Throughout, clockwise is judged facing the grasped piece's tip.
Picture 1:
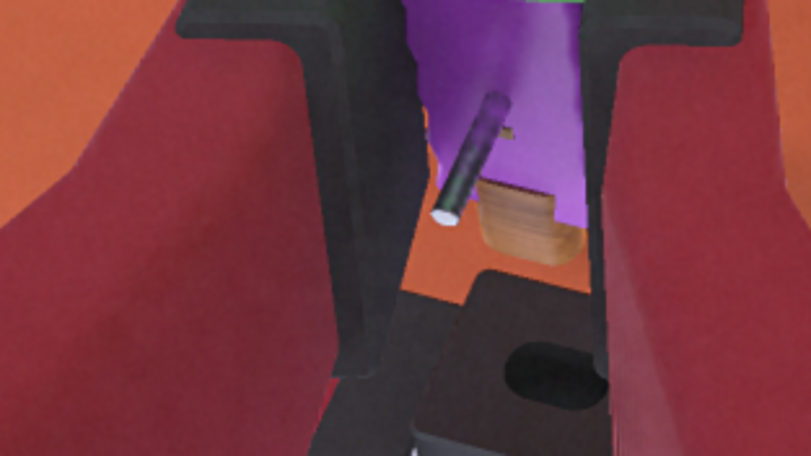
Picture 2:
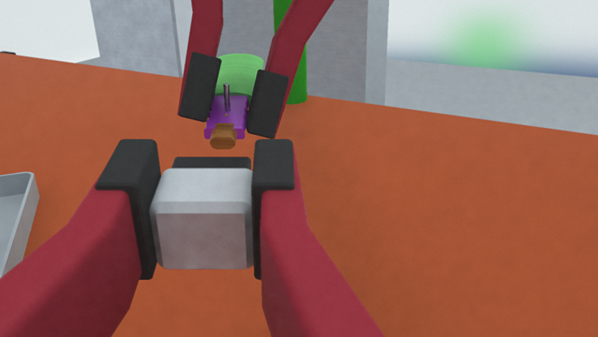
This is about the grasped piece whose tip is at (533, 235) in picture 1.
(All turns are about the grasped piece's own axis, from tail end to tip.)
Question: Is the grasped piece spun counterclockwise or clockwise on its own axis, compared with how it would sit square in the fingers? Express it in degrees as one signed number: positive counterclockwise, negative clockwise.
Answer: 15
